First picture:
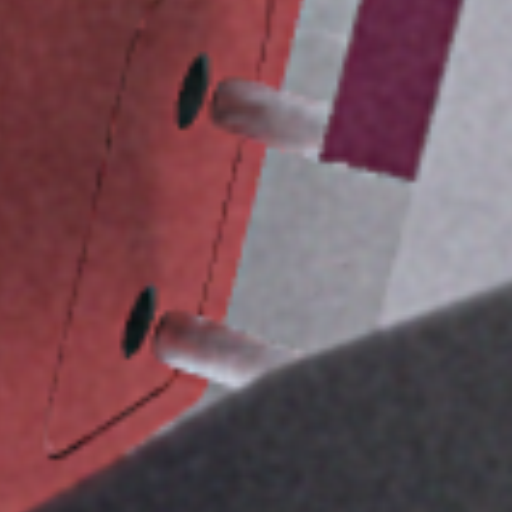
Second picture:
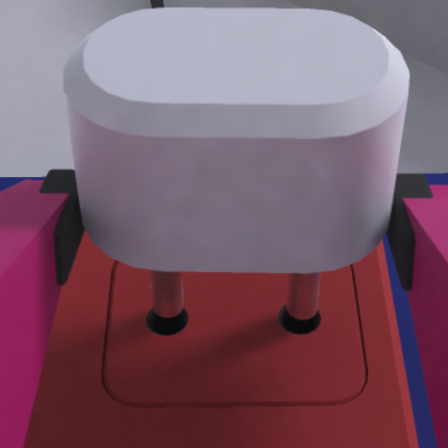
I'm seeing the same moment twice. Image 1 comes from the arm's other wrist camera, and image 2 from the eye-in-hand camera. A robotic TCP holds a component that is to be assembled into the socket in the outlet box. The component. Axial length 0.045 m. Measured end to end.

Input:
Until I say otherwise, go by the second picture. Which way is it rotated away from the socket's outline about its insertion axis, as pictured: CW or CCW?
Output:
CW
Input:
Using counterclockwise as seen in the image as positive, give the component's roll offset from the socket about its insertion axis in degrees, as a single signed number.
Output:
-2
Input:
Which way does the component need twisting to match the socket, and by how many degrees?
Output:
Counterclockwise, 2°
